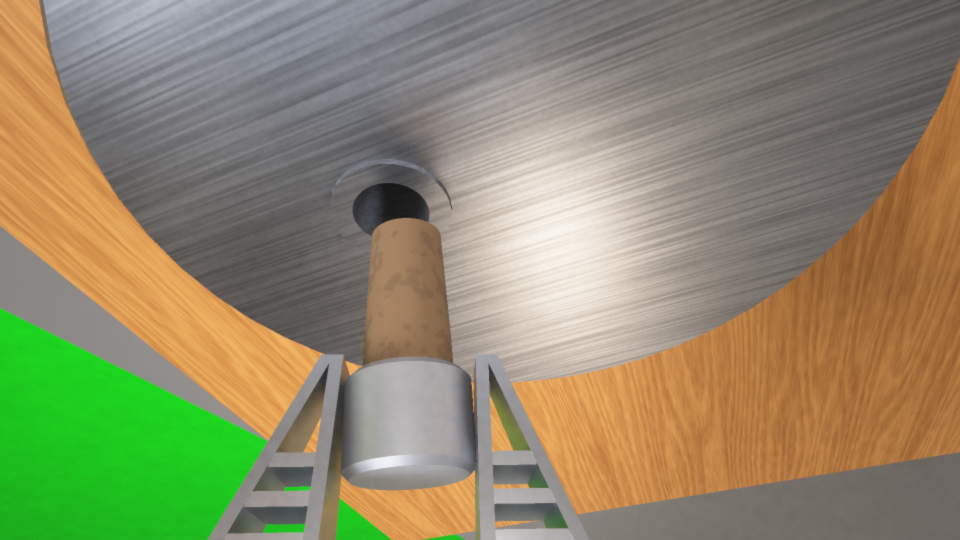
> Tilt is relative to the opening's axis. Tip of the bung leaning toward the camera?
Yes
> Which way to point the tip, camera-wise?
Away from the camera.
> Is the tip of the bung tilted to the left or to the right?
The tip is tilted to the left.
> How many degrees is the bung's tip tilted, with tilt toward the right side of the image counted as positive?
-5°
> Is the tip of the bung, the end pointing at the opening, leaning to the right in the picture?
No
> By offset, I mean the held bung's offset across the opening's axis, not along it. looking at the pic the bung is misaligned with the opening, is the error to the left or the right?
to the right
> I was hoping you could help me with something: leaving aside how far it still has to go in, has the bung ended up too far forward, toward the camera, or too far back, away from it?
forward
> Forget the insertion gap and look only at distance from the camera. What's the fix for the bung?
Move it away from the camera.
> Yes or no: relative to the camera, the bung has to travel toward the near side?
No
